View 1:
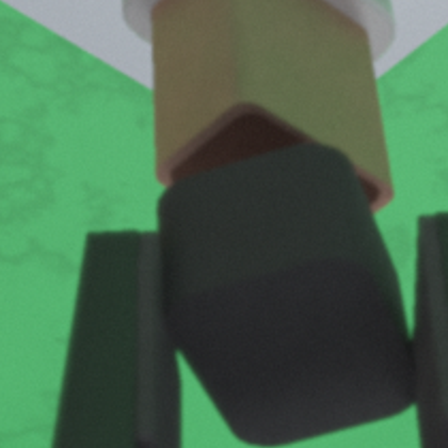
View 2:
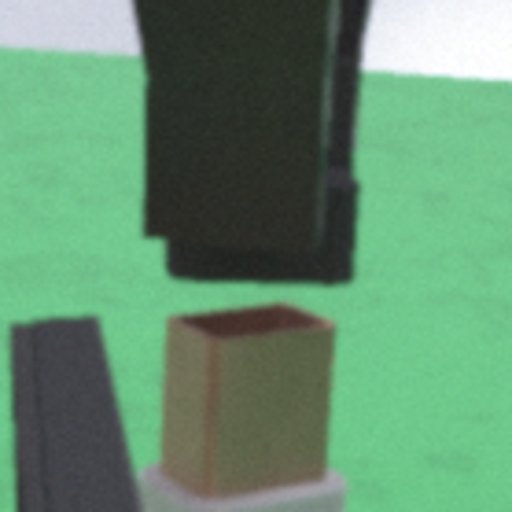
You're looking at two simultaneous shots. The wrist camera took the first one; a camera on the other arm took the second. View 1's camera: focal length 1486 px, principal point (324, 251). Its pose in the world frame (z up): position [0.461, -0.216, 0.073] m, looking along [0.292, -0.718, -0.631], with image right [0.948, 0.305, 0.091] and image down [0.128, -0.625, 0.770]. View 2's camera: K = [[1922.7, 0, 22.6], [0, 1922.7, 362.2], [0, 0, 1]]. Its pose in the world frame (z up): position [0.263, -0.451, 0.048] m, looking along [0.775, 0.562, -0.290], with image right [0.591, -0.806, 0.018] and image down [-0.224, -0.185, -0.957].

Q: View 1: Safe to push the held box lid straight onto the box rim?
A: No. Turn the held box lid 29.2 degrees counterclockwise, as seen from its rear end. Then push it straight on.
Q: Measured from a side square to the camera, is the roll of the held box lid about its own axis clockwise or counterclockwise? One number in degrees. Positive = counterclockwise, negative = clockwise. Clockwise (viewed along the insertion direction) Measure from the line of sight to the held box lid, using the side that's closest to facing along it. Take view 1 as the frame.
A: 12.4
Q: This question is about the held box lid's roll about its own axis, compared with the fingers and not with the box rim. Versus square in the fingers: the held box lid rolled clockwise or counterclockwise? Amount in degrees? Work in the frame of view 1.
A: counterclockwise, 15.0 degrees
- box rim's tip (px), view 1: (276, 185)
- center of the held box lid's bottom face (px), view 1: (282, 245)
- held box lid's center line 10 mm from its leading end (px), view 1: (294, 326)
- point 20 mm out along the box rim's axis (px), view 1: (292, 346)
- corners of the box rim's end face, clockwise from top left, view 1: (145, 176), (244, 95), (403, 193), (305, 263)
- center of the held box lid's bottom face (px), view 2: (256, 270)
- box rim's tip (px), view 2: (251, 320)
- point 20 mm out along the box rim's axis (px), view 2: (258, 184)
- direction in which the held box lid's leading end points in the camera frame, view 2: [-0.02, 0.97, 0.26]
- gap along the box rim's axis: 7.5 mm
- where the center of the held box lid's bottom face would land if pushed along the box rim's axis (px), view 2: (254, 321)
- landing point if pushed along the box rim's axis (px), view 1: (277, 188)
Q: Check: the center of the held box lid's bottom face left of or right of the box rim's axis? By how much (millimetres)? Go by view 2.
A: right, 0.5 mm
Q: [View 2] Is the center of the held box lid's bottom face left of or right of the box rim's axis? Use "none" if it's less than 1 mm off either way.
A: none
